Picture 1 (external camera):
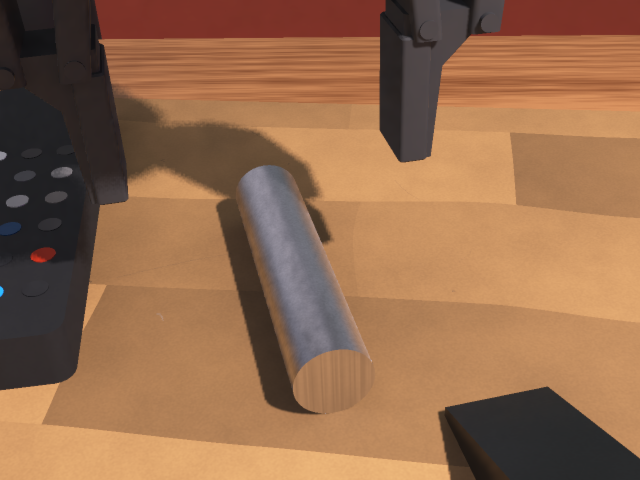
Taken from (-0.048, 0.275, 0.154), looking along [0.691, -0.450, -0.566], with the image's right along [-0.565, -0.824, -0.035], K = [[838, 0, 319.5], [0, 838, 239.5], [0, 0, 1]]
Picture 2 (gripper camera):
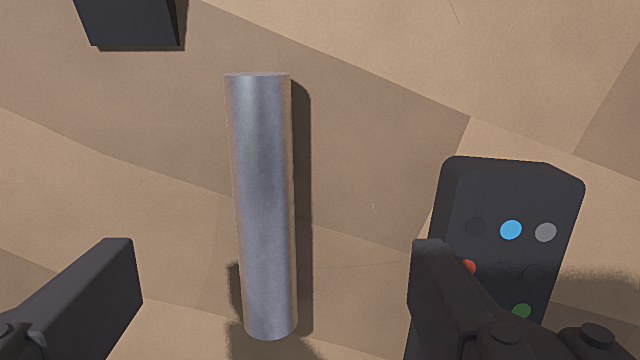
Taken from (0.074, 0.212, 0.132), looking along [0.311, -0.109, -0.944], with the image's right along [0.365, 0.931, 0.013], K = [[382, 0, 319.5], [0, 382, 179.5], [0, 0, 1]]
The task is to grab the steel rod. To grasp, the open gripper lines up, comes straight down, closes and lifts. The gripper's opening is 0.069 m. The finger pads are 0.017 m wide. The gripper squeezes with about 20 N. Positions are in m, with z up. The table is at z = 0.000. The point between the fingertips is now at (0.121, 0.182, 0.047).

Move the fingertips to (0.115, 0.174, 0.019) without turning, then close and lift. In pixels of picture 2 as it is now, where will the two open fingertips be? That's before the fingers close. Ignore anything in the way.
(143, 215) and (359, 215)

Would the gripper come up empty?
Yes.

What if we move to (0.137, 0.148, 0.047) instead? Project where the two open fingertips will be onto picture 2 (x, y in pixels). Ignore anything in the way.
(58, 357) and (307, 356)

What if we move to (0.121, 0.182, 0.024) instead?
(170, 231) and (392, 232)

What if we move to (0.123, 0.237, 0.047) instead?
(342, 203) and (625, 204)

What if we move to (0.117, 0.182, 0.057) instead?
(108, 279) and (412, 280)
